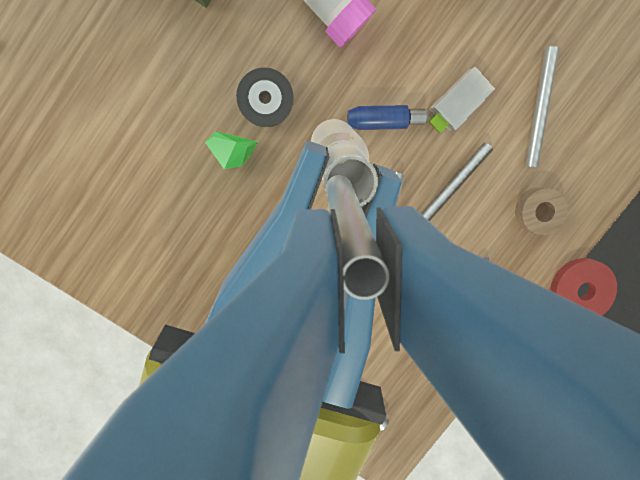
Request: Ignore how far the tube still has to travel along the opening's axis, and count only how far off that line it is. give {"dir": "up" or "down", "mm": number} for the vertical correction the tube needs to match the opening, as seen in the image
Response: {"dir": "up", "mm": 1.1}
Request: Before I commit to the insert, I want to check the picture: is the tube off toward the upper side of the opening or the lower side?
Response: It's off toward the lower side in the picture.
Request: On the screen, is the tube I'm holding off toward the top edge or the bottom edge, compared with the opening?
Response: bottom
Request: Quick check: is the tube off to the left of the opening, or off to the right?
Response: It's off to the left.
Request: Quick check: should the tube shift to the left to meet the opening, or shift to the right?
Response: It should shift to the right.
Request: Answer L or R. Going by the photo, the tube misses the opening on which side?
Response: L
